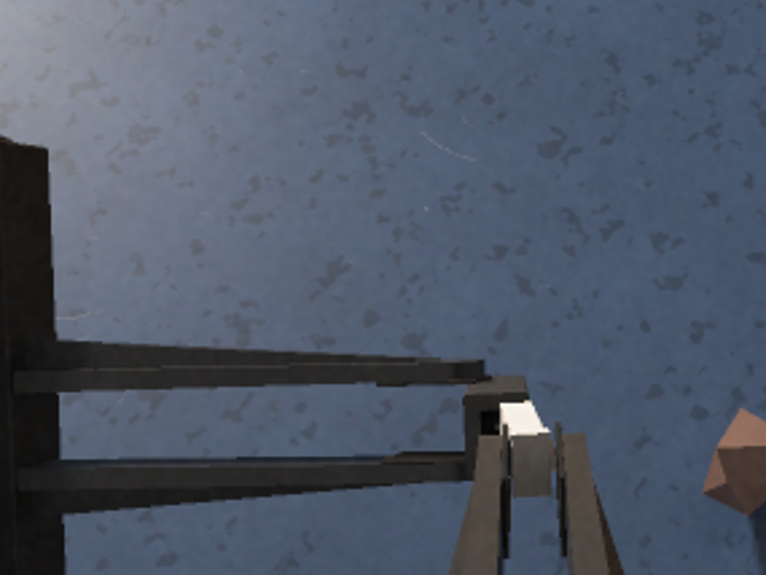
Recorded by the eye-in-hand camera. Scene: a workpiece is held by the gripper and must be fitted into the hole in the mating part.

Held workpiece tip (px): x=516, y=425
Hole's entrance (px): x=497, y=434
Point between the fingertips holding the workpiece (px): x=532, y=459
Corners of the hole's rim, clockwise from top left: x=479, y=410, x=513, y=409, x=515, y=458, x=482, y=460
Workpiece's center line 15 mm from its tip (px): x=527, y=454
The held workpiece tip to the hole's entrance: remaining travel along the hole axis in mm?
Hard to tell from nearly end-on: about 0 to 12 mm. A side view would help.
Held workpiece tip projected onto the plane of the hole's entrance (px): x=515, y=420
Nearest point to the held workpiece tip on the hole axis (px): x=497, y=440
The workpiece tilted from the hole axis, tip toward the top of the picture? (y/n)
Yes
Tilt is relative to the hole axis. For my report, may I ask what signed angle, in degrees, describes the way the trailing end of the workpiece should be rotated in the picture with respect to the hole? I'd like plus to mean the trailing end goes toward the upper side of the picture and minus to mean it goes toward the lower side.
+9°
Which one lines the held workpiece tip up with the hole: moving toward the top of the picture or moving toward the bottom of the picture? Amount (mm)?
2.2 mm down
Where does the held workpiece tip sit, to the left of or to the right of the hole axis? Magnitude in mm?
2.8 mm right
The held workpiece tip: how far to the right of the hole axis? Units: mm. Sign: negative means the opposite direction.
2.8
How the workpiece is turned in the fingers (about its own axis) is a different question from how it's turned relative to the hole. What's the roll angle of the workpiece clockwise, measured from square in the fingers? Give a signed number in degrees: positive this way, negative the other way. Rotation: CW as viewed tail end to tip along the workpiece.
0
